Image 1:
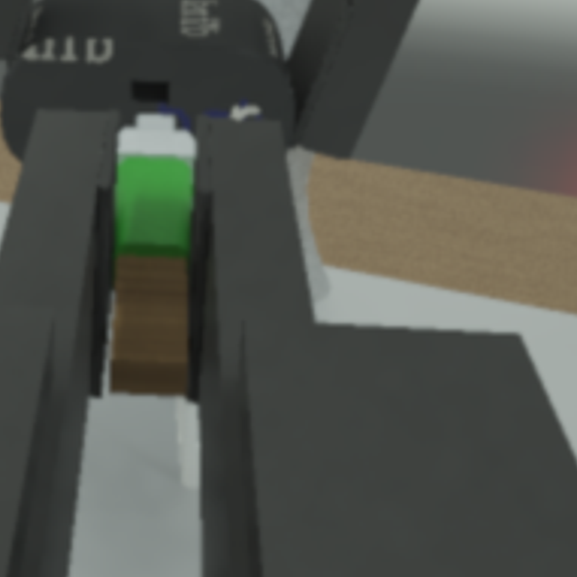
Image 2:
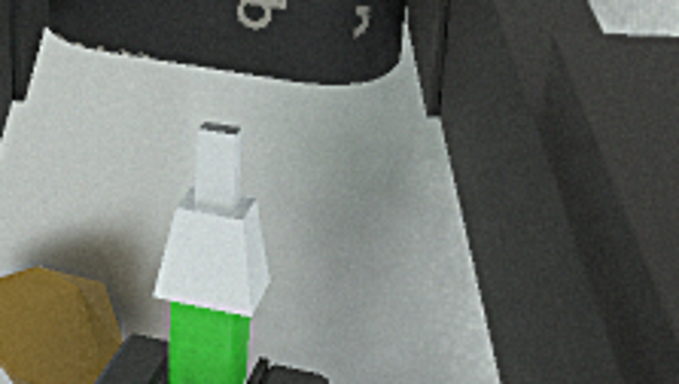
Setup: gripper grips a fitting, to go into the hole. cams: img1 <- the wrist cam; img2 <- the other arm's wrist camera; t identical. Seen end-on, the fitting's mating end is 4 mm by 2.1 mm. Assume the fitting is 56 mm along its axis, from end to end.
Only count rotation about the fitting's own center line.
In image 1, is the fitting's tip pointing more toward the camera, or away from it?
away
